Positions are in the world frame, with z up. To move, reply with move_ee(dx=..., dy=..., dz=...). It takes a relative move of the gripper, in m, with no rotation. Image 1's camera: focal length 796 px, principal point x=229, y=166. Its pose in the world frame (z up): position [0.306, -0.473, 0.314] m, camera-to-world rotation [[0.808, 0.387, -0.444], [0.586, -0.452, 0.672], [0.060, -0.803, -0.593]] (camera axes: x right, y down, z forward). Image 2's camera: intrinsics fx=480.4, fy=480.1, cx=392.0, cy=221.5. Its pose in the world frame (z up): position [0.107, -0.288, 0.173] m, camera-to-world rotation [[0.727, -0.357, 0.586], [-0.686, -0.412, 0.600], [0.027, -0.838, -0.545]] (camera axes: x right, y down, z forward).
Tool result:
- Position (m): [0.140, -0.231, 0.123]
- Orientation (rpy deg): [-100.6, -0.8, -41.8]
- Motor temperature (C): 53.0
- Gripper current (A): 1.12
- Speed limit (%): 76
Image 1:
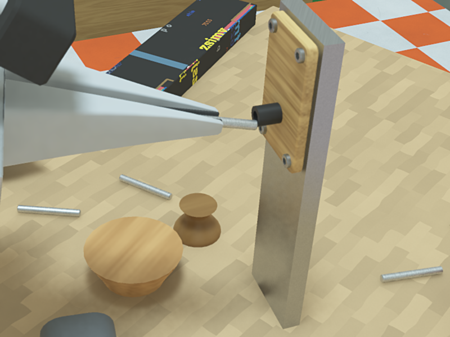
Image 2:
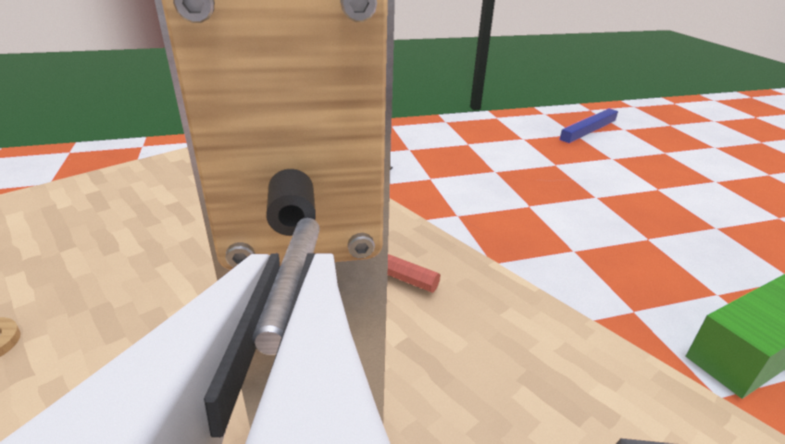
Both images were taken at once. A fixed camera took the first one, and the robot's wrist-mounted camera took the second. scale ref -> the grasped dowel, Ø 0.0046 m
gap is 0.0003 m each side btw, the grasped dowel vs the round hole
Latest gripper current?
1.12 A
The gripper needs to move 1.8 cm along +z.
move_ee(dx=0.000, dy=0.000, dz=0.018)
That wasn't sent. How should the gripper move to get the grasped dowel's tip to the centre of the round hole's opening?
move_ee(dx=-0.002, dy=0.002, dz=0.003)
